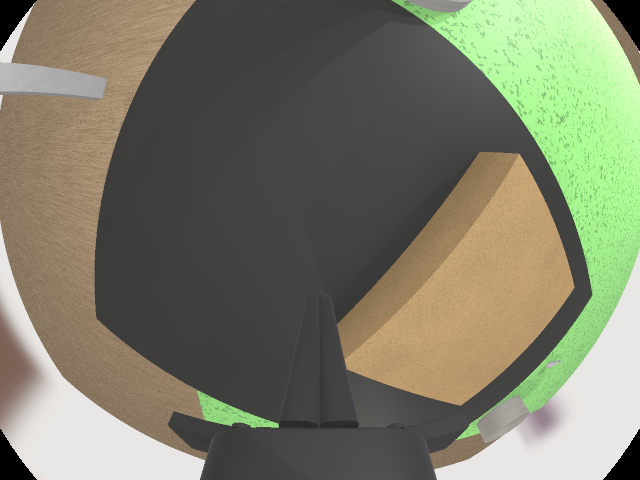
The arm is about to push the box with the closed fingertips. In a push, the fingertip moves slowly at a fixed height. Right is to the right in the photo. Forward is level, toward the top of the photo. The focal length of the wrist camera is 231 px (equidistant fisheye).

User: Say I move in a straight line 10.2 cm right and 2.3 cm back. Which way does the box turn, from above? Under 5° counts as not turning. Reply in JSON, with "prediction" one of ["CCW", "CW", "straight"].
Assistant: {"prediction": "straight"}
